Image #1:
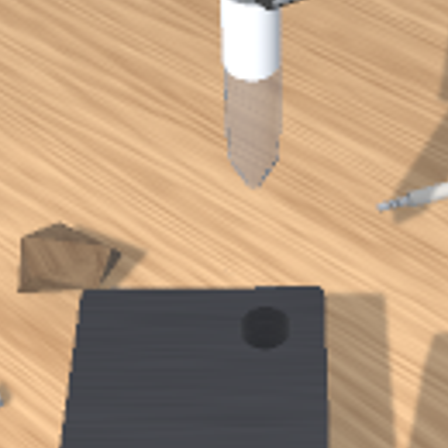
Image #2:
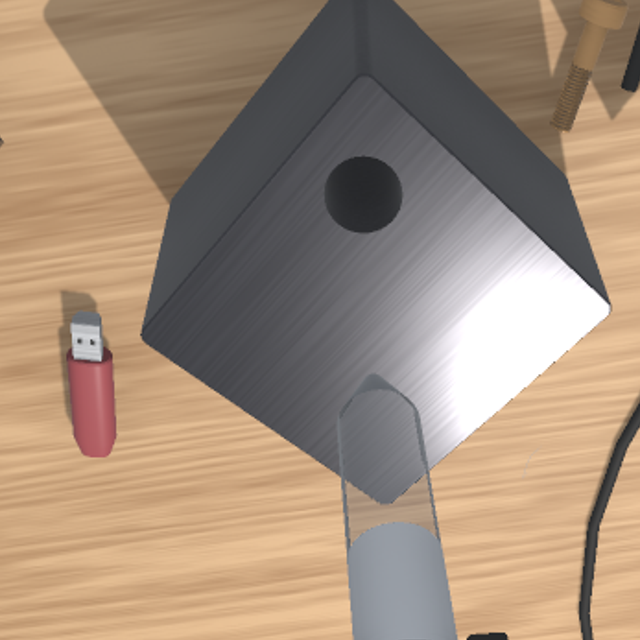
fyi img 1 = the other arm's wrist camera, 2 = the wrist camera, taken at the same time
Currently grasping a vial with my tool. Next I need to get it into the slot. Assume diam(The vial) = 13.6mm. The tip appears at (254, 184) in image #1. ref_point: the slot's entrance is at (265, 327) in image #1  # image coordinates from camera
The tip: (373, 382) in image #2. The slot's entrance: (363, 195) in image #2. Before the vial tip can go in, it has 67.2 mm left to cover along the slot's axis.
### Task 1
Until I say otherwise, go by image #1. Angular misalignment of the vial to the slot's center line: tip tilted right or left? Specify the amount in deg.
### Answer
left, 1°
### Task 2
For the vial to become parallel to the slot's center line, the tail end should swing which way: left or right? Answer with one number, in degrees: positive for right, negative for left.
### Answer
-1
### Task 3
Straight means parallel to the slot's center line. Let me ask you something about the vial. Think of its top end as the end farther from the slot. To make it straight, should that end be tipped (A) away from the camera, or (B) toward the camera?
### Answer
A
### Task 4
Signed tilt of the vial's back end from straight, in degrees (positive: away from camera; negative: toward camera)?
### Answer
-2°
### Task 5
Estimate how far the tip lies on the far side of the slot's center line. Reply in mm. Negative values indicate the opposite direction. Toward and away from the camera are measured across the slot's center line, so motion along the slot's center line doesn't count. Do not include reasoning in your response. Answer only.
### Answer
-1.3
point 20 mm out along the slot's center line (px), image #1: (263, 288)
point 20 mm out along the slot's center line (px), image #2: (365, 240)
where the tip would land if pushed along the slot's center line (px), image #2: (364, 203)
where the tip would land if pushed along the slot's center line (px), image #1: (261, 331)
